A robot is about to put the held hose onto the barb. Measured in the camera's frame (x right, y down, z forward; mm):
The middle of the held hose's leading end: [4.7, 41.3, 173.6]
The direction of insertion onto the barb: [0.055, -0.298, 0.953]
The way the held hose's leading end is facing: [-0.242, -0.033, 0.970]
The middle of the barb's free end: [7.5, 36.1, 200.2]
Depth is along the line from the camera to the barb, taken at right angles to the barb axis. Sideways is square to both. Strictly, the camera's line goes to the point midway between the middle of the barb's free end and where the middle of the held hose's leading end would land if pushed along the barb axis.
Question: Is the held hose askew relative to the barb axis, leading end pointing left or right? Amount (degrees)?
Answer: left, 16 degrees
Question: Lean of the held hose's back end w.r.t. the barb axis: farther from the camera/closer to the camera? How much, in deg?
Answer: closer, 16 degrees
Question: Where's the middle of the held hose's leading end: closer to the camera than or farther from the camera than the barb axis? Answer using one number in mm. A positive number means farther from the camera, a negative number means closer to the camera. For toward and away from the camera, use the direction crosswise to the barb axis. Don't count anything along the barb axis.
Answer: -2.9
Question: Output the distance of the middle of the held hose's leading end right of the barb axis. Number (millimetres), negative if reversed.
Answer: -1.4
